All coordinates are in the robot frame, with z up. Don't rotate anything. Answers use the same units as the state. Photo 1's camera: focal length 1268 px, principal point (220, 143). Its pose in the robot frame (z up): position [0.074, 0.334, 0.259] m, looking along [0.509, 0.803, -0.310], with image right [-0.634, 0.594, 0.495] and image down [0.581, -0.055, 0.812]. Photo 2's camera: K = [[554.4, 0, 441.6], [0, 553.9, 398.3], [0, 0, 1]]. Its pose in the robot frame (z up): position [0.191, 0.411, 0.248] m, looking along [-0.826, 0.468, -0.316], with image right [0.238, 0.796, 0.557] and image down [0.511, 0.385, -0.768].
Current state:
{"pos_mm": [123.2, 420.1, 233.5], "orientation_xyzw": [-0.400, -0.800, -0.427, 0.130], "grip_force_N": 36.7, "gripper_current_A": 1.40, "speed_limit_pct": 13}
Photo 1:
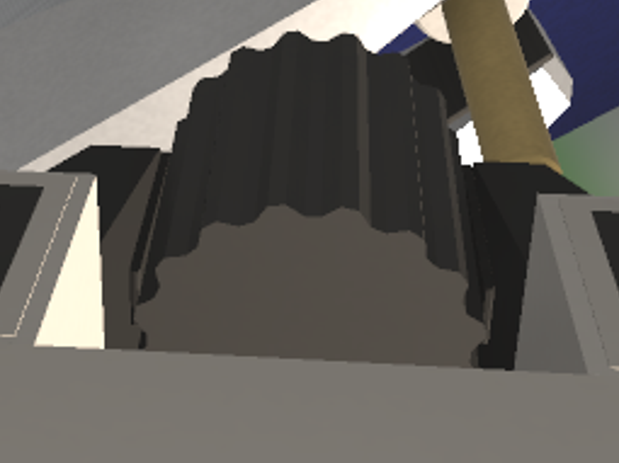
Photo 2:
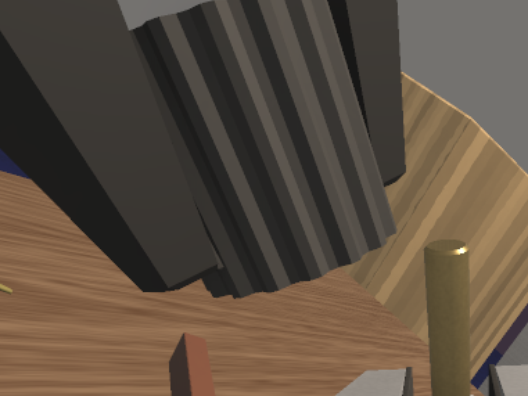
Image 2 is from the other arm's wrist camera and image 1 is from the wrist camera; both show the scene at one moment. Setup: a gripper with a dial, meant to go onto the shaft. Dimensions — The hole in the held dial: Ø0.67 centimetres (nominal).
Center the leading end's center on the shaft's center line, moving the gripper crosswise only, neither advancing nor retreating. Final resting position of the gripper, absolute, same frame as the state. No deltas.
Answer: [116.1, 435.5, 245.2]
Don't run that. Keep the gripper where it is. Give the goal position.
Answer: [123.2, 420.1, 233.5]
